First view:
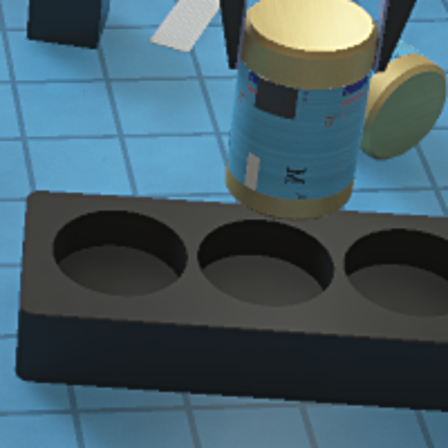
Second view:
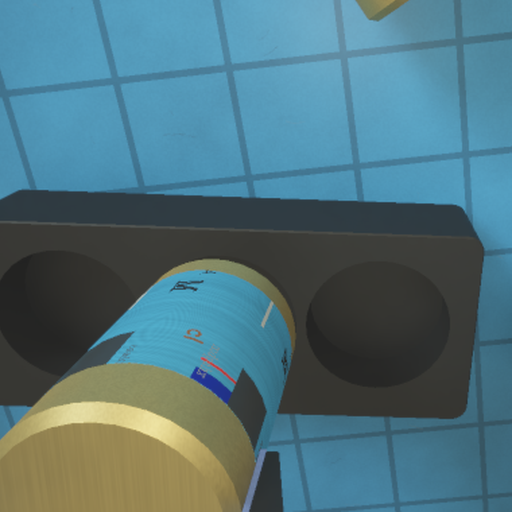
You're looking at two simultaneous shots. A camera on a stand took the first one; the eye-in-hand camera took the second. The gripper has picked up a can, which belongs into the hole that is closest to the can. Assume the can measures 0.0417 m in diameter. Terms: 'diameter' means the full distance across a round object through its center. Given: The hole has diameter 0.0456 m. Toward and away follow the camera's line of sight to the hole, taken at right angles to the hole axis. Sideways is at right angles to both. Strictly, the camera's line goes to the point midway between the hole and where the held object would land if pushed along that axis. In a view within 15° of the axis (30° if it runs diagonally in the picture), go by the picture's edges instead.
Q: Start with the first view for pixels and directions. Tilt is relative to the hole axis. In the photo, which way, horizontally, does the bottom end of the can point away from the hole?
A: Right
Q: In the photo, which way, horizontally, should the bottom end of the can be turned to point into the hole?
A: Left
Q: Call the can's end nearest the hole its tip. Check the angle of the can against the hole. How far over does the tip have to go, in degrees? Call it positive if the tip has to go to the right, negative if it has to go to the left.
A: -2°
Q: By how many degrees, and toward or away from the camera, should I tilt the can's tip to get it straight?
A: 4 degrees, away from the camera.
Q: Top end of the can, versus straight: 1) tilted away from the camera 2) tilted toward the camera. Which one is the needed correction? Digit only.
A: 2
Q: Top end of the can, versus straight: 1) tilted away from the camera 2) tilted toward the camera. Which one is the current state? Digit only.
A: 1
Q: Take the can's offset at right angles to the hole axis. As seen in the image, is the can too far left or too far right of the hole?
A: Too far right
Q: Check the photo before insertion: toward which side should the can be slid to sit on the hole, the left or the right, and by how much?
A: The left, 2.8 mm
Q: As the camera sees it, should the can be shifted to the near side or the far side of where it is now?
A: the near side
